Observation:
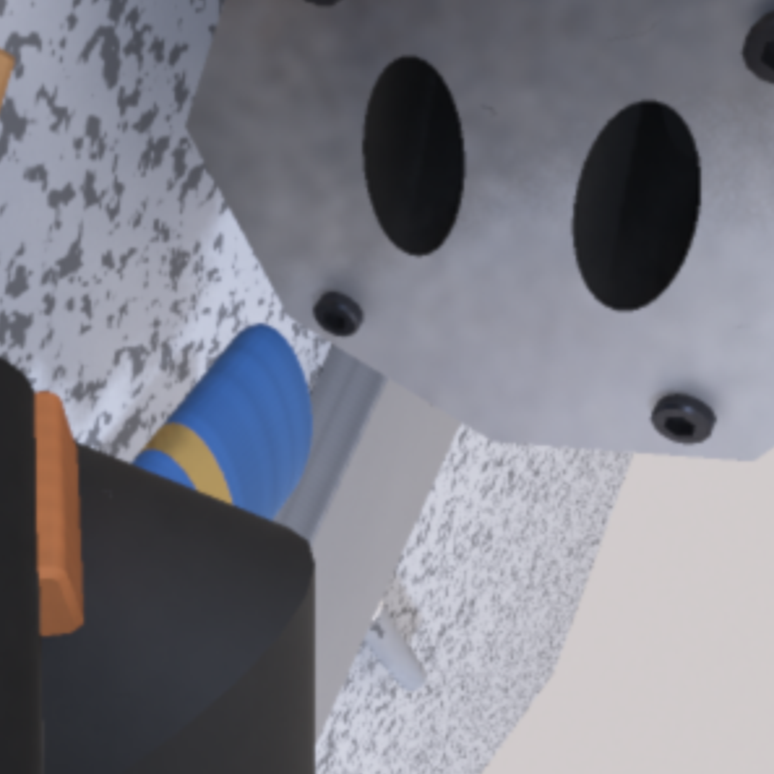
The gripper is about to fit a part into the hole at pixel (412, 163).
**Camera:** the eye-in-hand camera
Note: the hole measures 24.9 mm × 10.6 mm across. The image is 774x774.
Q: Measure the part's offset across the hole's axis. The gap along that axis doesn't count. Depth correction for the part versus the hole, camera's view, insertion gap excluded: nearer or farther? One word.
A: nearer

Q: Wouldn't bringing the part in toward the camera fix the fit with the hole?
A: Yes

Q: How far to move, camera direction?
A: 13.7 mm toward the camera.

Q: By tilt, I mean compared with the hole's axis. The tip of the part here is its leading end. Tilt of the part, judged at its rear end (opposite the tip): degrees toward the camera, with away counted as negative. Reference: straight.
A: 5.4°

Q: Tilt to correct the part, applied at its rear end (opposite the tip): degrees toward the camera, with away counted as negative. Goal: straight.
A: -5.4°

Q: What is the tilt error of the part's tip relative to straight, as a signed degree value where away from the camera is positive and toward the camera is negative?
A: +5.4°
